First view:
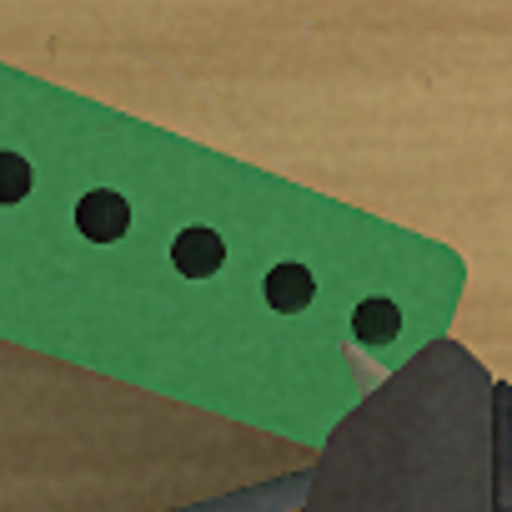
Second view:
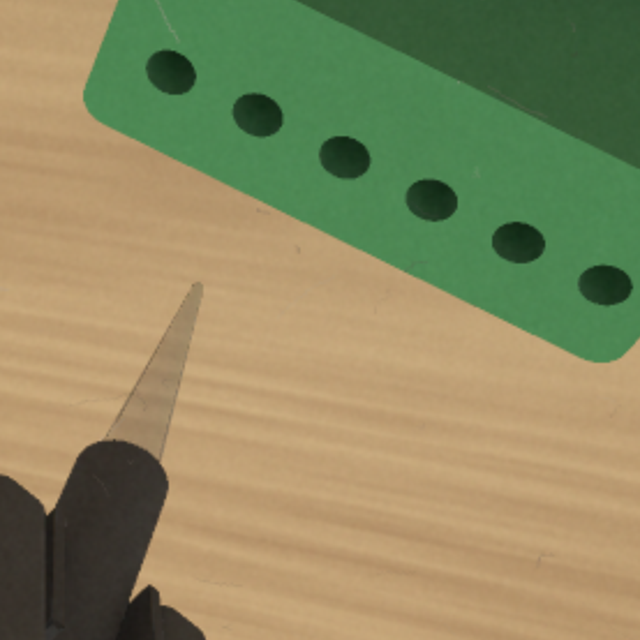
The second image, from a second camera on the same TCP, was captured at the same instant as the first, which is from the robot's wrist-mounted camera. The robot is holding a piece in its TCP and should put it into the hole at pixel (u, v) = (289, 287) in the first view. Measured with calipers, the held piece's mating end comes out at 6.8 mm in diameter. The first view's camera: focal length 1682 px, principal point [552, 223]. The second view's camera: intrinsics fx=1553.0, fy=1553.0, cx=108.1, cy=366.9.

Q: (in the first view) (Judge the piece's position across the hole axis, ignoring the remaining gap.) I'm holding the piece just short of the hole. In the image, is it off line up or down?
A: down

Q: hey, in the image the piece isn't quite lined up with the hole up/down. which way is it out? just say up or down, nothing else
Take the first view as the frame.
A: down

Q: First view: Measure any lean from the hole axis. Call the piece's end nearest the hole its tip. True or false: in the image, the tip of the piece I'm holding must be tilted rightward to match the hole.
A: False

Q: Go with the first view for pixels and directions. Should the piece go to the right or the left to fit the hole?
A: It should go to the right.

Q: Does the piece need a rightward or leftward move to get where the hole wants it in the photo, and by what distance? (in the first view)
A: Rightward, 4.2 mm

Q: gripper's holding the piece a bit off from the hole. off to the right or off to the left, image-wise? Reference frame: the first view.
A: to the left

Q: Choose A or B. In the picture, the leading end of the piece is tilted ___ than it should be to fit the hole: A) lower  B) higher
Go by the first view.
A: B

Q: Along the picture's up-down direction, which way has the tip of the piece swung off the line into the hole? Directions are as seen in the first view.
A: Upward
